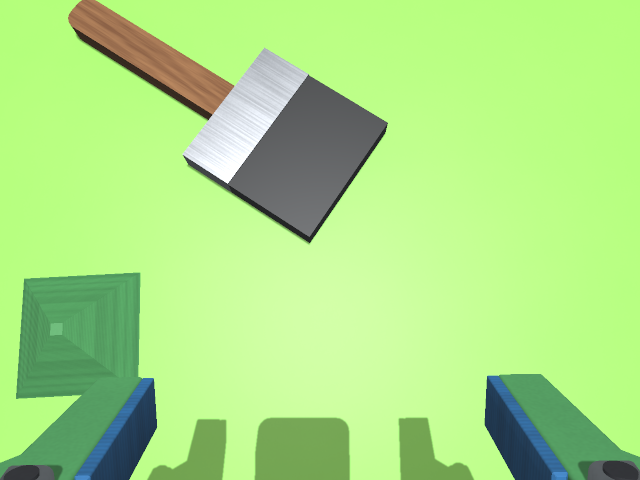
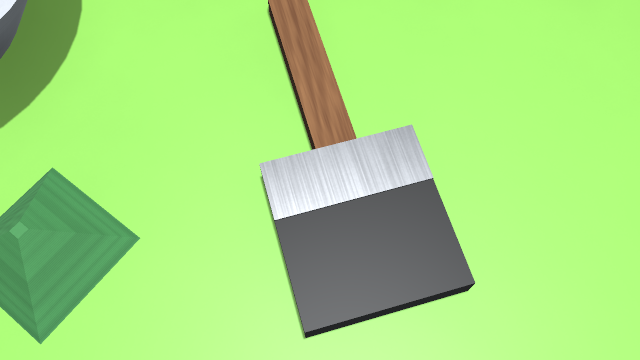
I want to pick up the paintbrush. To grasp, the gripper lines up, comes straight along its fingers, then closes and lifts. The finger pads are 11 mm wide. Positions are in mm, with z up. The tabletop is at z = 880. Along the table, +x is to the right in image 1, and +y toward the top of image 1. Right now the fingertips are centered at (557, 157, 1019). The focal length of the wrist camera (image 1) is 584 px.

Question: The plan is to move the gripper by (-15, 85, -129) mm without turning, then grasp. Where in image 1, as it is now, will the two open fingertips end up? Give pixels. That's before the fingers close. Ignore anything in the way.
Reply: (213, 202) and (363, 201)

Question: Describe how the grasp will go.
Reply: It slips out of the fingers as they lift.
